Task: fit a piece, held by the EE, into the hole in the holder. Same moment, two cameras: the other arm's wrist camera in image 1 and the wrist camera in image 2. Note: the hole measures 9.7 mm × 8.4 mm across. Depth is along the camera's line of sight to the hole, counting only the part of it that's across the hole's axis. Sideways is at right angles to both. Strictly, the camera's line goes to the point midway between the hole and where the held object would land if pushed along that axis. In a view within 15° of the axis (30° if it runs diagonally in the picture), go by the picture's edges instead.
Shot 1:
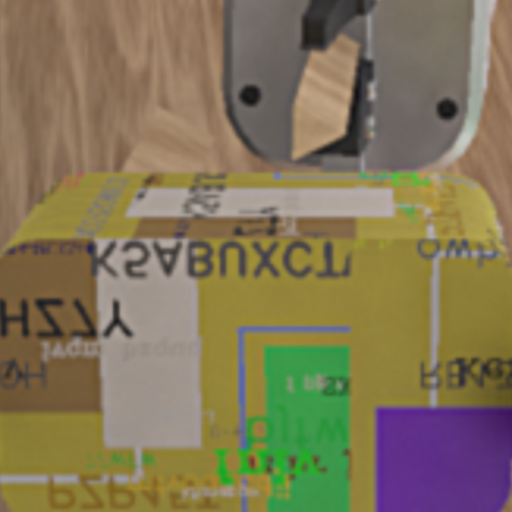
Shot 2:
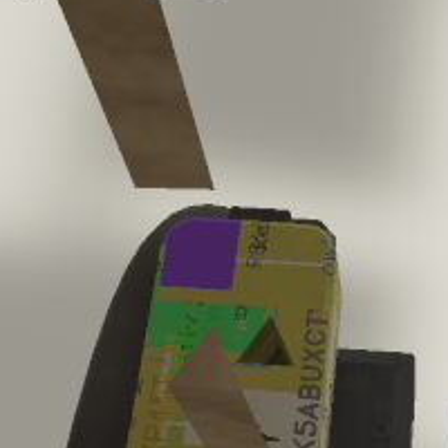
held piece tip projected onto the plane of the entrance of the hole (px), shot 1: (290, 287)
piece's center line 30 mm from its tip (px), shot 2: (129, 25)
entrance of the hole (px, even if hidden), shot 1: (286, 255)
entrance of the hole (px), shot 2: (267, 348)
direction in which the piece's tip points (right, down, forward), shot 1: [-0.03, 0.26, -0.97]

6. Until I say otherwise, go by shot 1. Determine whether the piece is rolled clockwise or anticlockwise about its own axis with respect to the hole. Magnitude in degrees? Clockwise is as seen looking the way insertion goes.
anticlockwise, 2 degrees
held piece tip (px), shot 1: (310, 133)
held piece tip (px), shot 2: (177, 168)
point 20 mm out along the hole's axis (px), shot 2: (253, 308)
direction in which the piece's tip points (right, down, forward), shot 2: [-0.02, 0.49, 0.87]

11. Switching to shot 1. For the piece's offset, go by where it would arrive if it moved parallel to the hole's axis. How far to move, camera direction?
3.6 mm toward the camera.

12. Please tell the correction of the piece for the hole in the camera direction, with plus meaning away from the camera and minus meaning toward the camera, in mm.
-3.6 mm
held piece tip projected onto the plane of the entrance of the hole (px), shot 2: (244, 343)
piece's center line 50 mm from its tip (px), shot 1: (327, 66)

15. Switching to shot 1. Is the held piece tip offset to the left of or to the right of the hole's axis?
right

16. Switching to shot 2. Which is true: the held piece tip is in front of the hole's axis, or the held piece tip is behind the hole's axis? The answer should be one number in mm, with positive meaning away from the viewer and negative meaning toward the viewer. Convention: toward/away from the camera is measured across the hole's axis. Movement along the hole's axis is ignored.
2.0

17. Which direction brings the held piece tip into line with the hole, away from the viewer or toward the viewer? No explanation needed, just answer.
toward
